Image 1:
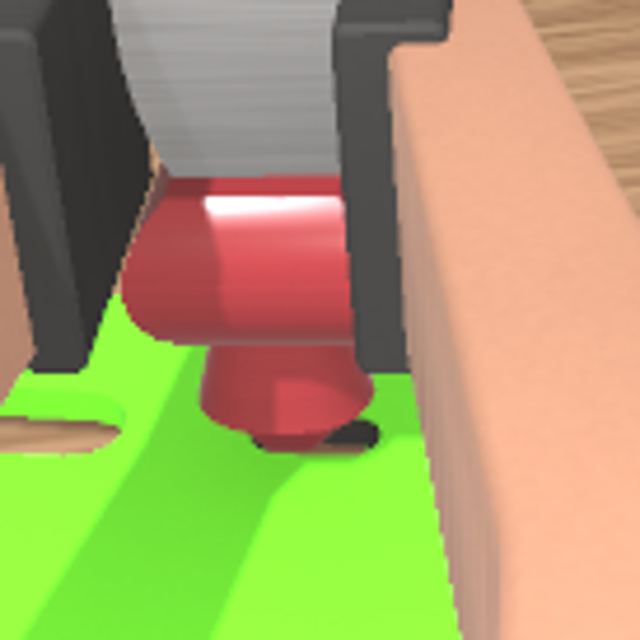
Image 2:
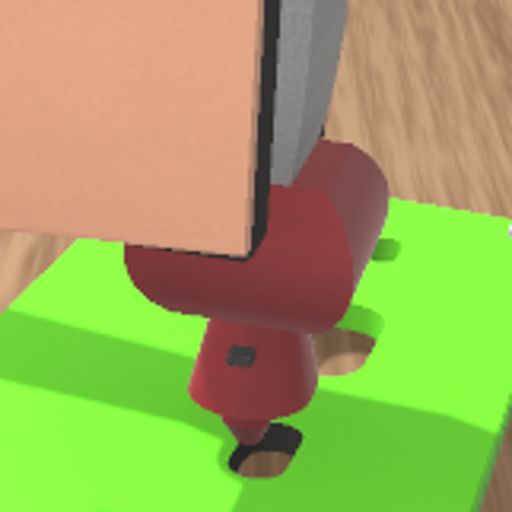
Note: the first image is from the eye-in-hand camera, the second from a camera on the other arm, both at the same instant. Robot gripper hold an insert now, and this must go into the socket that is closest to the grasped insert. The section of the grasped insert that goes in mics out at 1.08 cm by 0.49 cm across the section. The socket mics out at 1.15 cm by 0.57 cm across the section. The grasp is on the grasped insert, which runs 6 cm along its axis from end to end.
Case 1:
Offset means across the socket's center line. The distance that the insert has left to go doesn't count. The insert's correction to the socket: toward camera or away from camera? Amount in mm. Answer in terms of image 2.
Toward camera, 2 mm.
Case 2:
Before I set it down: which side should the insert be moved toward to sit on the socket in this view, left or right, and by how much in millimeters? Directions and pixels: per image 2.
Right, 2 millimeters
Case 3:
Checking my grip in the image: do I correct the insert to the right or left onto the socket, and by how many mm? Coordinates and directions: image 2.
Right, 2 mm
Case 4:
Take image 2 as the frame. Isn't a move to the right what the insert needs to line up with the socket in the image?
Yes
